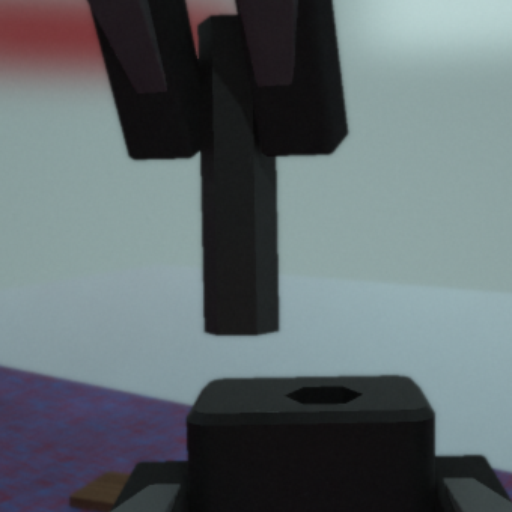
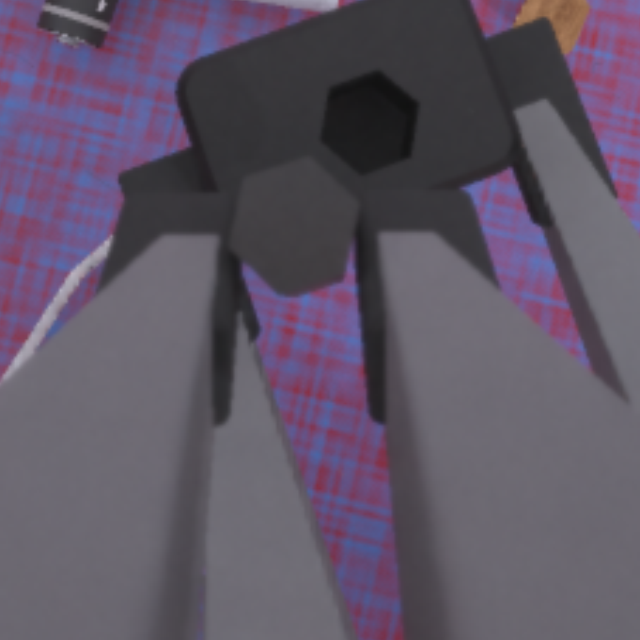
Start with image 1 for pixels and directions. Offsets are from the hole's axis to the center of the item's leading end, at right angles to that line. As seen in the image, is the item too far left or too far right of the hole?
Too far left
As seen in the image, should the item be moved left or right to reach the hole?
Right
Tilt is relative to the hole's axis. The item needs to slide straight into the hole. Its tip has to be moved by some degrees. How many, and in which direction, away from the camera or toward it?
3 degrees, away from the camera.
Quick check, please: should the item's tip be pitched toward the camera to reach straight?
No
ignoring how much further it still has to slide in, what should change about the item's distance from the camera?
make it farther
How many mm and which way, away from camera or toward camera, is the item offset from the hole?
8.8 mm toward the camera.
